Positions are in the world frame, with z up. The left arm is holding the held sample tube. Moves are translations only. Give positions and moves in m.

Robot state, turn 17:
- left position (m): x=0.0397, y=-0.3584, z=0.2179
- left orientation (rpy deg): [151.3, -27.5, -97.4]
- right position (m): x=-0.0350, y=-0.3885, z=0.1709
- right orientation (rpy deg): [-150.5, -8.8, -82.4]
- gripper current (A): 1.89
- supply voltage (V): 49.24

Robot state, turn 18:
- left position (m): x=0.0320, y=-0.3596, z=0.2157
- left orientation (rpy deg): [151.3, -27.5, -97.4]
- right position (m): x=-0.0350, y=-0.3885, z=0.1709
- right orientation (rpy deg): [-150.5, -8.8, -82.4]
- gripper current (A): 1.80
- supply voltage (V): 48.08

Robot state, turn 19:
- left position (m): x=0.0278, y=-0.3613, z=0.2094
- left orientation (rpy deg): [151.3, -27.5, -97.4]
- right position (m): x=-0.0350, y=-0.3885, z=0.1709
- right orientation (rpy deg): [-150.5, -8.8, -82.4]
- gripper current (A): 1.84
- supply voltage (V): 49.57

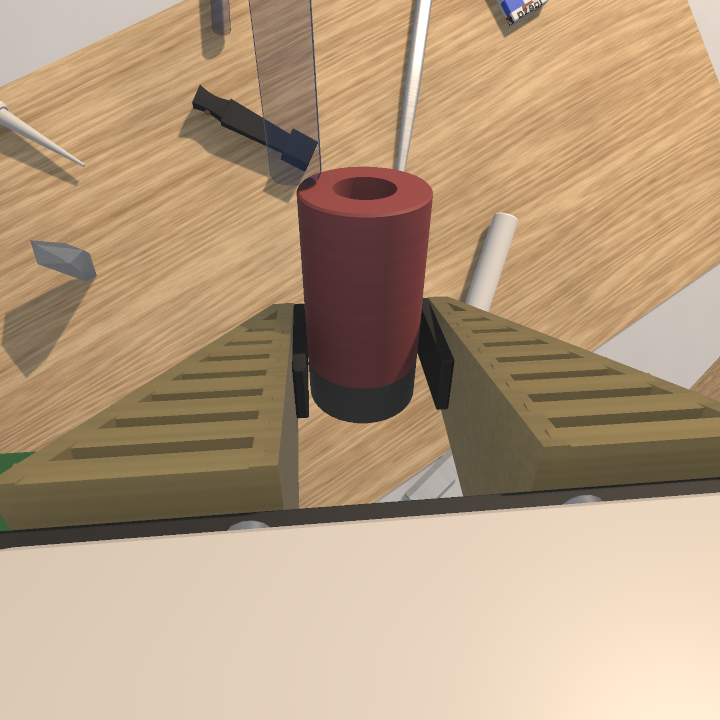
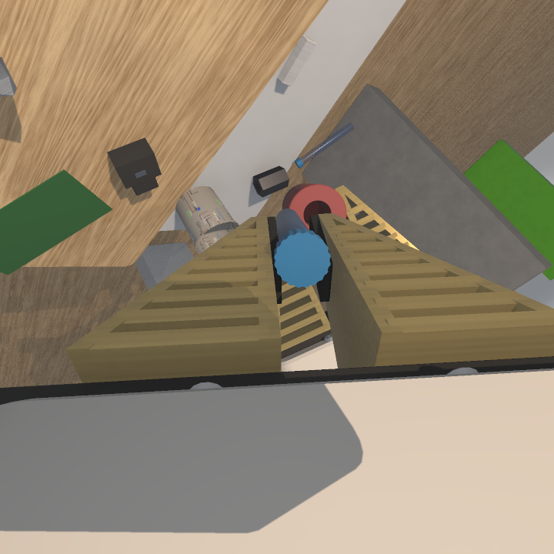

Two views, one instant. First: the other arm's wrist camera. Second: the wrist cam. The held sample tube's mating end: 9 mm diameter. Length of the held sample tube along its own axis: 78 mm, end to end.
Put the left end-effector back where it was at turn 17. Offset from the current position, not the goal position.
x=0.0119, y=0.0029, z=0.0085
